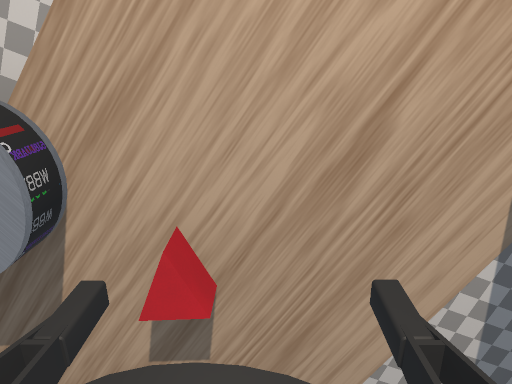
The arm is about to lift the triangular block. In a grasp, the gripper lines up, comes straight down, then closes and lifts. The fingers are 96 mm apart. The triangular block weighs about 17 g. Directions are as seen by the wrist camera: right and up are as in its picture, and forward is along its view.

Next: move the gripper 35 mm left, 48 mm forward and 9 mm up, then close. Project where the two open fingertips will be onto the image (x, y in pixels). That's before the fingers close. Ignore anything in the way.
(77, 248) and (268, 247)

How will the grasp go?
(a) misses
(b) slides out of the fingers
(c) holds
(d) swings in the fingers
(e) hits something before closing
c

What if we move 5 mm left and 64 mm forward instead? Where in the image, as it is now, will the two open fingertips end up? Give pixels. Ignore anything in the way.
(147, 259) and (323, 259)

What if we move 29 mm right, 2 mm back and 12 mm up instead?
(184, 261) and (453, 260)
